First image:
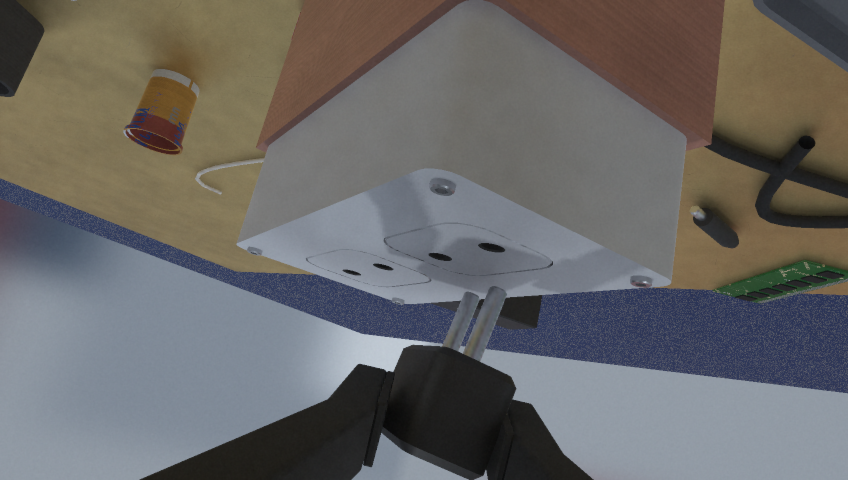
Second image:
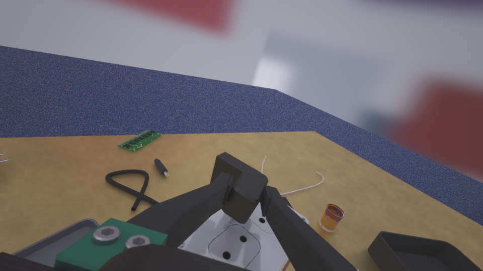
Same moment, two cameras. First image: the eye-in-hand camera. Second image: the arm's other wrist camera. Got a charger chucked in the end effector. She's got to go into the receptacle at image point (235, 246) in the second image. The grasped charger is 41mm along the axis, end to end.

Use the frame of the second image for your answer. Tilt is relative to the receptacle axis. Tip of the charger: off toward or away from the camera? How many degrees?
Toward, 3°

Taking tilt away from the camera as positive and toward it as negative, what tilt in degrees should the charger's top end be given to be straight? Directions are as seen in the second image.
-3°

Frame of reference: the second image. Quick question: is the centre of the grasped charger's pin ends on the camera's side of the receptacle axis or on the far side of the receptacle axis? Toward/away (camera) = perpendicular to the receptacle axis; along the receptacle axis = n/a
far side

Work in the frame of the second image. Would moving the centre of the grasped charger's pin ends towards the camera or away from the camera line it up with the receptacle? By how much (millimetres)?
towards, 17.9 mm

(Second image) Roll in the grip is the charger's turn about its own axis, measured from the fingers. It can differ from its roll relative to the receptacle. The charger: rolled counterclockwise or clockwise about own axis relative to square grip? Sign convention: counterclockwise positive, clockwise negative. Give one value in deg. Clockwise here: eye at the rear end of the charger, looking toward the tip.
-13

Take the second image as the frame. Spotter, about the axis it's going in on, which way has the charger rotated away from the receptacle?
Counterclockwise

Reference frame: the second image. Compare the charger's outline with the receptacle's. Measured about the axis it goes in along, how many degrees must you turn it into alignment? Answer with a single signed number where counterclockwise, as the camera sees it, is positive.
-18 degrees

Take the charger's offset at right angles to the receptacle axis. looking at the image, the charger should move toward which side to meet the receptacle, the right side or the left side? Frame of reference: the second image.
the right side

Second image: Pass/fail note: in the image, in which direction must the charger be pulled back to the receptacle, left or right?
Right

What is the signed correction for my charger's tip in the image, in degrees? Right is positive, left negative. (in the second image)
10°

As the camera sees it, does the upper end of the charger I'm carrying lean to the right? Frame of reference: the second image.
Yes
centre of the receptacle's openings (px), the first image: (464,252)
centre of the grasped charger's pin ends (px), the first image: (485,291)
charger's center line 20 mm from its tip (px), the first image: (454,367)
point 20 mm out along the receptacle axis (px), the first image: (445,341)
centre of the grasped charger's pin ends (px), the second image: (230,219)
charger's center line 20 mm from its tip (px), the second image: (241,201)
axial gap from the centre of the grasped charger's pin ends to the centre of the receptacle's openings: 3.2 mm
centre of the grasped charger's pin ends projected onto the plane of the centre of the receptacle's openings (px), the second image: (229,222)
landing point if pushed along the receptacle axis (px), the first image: (487,279)
